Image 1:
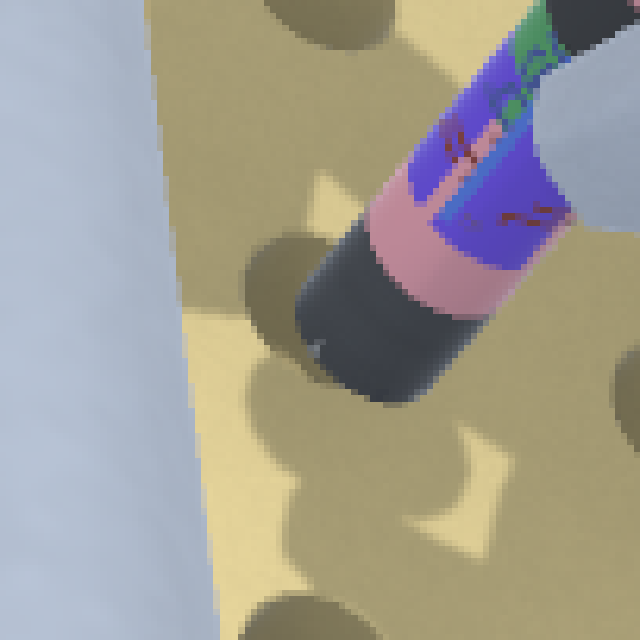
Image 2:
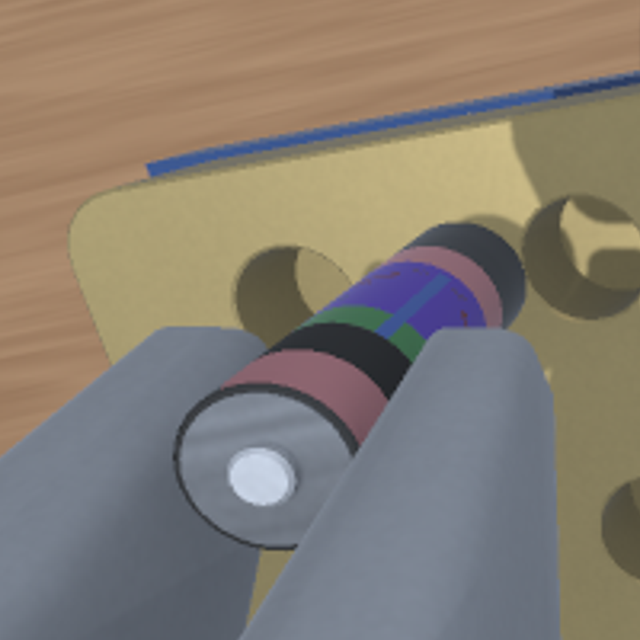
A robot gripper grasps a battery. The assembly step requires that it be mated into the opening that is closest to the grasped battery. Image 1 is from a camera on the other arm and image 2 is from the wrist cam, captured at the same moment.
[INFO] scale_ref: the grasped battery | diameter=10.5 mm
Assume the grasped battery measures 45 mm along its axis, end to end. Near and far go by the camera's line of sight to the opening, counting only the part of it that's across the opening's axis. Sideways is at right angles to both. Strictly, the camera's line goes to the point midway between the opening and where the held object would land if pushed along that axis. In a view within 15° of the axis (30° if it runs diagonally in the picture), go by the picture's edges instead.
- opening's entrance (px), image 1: [324, 307]
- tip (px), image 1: [364, 339]
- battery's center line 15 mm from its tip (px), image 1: [482, 199]
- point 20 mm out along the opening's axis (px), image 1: [469, 145]
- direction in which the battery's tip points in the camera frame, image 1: [-0.51, 0.64, 0.57]
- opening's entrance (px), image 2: [584, 259]
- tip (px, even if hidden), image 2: [465, 280]
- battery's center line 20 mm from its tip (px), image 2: [395, 347]
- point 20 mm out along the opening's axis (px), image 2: [510, 314]
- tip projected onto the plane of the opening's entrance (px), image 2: [497, 260]
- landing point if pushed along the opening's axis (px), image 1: [306, 402]
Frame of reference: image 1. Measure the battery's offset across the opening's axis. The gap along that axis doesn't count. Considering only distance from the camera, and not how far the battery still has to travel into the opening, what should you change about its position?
Move it farther from the camera
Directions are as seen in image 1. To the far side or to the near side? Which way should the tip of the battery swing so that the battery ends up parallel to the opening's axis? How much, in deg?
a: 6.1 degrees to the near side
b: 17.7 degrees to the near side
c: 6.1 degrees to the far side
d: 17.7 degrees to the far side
c
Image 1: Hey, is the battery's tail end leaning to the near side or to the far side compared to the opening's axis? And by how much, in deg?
6.1 degrees to the far side
